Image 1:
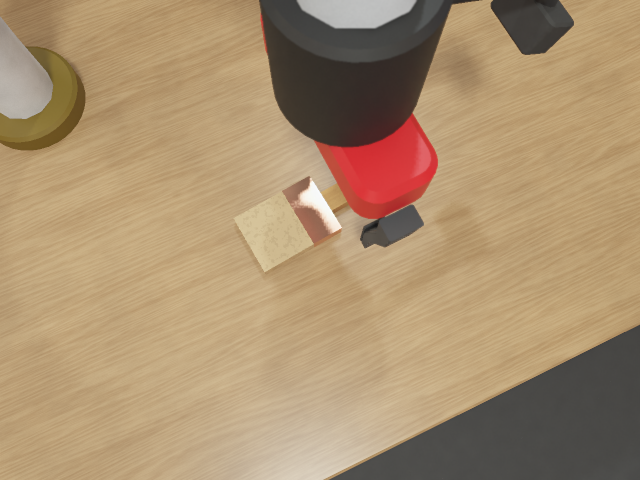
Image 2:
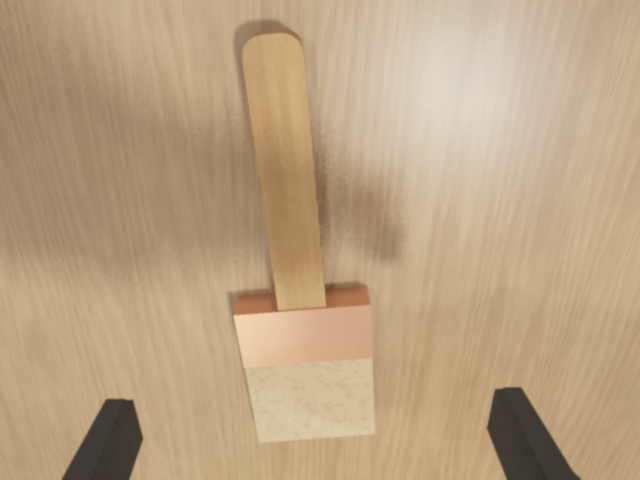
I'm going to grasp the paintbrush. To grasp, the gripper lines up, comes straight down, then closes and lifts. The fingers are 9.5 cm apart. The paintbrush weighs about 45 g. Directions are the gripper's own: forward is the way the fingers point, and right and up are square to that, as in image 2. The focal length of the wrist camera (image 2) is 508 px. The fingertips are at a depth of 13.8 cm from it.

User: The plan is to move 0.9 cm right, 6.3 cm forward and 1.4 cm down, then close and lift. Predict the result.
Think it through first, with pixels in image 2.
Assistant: Open fingertips: (213, 315) and (455, 308)
Their height above the table: 0.6 cm
Way in: clear.
The fingers overlap it by 0.7 cm from their tips.
Width at the pads: 5.1 cm
Once gripped, the pads press on it head-on.
Weight: about 45 g
Center of mass: (303, 309), 0.1 cm horizontally from the middle of where it's gripped
The pads can hold that.
Answer: It's held firmly, and lifts cleanly.

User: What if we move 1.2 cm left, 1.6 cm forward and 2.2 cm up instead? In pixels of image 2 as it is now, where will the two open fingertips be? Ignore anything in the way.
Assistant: (96, 318) and (439, 309)

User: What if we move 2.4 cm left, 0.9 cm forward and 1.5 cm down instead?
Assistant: (75, 434) and (393, 424)

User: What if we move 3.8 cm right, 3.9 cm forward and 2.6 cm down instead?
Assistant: (288, 380) and (548, 373)

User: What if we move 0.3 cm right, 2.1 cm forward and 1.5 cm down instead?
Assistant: (174, 401) and (470, 392)

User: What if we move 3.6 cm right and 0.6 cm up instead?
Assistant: (271, 398) and (626, 388)

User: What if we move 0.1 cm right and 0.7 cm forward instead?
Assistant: (151, 398) and (487, 389)

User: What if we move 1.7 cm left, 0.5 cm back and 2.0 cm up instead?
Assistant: (48, 379) and (440, 368)

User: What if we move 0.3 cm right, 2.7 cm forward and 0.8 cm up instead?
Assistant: (169, 331) and (475, 323)
